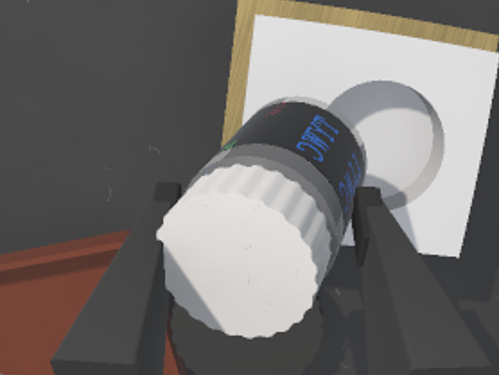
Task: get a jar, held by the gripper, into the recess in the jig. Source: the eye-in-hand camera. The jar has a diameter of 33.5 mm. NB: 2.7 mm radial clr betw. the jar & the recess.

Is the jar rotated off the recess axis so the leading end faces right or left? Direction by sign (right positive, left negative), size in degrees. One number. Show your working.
Leading end at (303, 156)
50 mm back along its center line: (241, 255)
If it were straight, that would be at (325, 218)
The difference has a component of 82.2 px left
At about 5.38 px/mm, that's 82.2 / 5.38 = 15.3 mm
Its rear end leans asin(15.3 / 50) = 18° that way, so its leading end points right
So: 18

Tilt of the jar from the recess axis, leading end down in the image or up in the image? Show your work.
Leading end at (303, 156)
50 mm back along its center line: (241, 255)
If it were straight, that would be at (325, 218)
The difference has a component of 43.7 px down in the image
At about 5.05 px/mm, that's 43.7 / 5.05 = 8.7 mm
Its rear end leans asin(8.7 / 50) = 10° that way, so its leading end points up in the image
So: Up

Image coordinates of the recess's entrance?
(380, 147)

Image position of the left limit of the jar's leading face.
(249, 149)

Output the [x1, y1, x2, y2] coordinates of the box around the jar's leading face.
[249, 101, 360, 207]

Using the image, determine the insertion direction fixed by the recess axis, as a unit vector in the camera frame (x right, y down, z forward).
[0.02, -0.30, 0.95]

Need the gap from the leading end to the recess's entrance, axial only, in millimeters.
18.2

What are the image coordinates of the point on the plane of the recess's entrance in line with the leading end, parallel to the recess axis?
(298, 142)

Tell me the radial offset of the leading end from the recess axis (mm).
23.8
